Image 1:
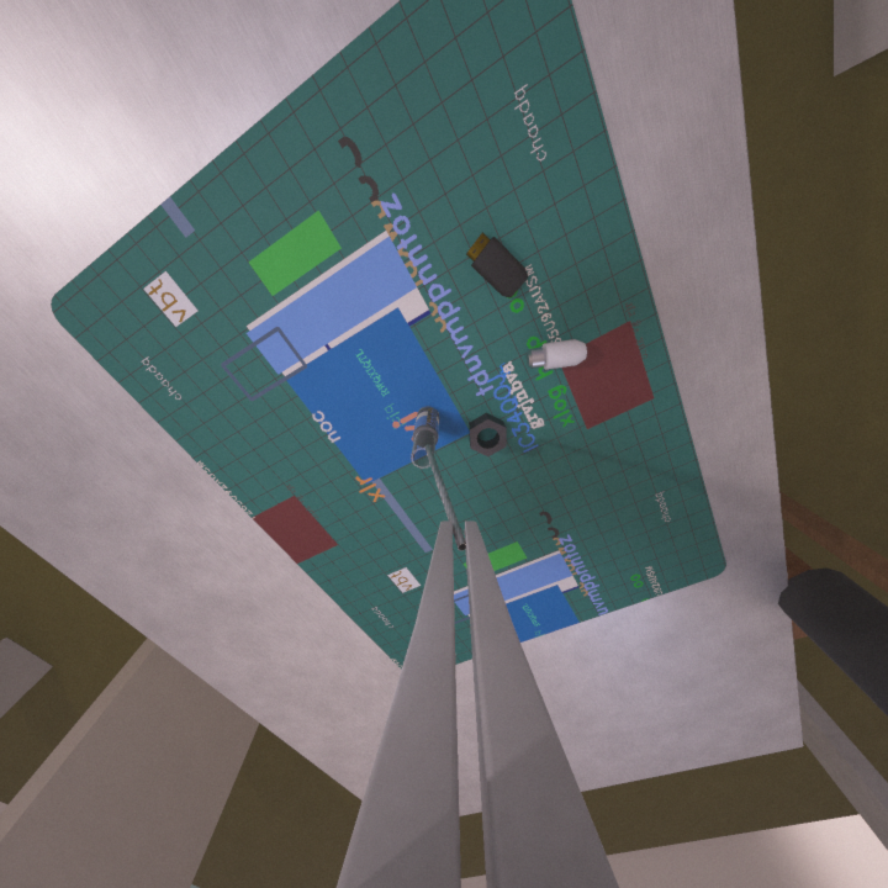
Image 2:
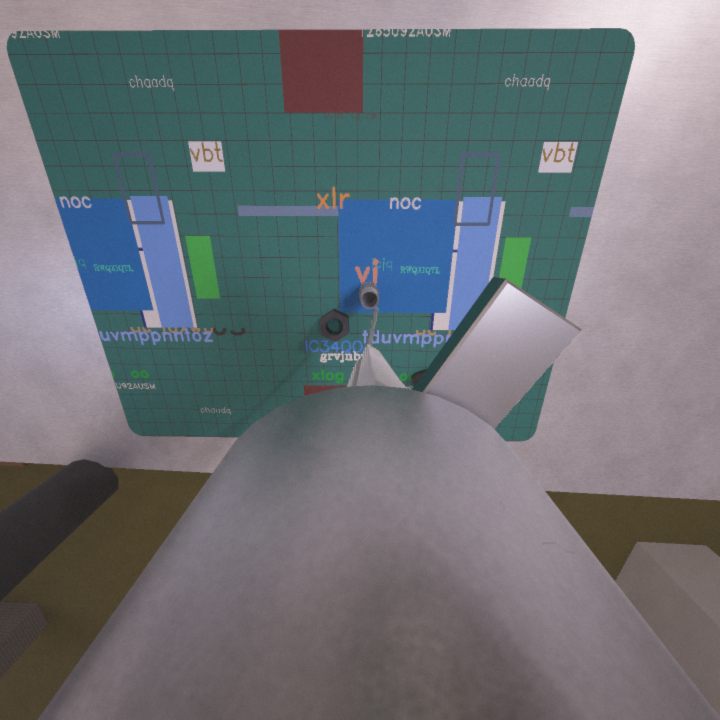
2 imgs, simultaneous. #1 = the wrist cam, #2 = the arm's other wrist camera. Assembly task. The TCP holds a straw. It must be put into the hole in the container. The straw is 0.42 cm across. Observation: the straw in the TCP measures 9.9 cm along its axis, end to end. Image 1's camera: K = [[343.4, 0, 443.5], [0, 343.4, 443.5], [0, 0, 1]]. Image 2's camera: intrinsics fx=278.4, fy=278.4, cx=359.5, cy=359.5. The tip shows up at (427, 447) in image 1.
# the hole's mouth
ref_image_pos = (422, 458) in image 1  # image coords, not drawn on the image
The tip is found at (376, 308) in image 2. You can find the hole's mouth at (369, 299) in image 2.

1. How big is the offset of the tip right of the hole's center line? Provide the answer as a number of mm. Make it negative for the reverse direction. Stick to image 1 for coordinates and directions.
2.7
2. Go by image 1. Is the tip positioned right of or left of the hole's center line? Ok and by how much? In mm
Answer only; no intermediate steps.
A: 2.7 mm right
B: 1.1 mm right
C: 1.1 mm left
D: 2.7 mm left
A
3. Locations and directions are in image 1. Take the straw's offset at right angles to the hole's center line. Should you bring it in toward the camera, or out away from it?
Out away from it
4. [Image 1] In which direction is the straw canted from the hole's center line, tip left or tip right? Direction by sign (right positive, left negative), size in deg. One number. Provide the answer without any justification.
-11.5
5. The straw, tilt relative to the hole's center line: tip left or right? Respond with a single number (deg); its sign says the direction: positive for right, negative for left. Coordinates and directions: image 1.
-11.5
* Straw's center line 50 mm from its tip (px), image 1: (441, 486)
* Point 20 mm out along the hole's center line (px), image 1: (420, 472)
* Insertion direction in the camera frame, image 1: [0.01, -0.43, 0.90]
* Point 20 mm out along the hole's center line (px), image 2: (370, 303)
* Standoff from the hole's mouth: 0.9 mm
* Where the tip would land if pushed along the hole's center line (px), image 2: (376, 308)
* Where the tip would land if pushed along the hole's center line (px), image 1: (428, 446)
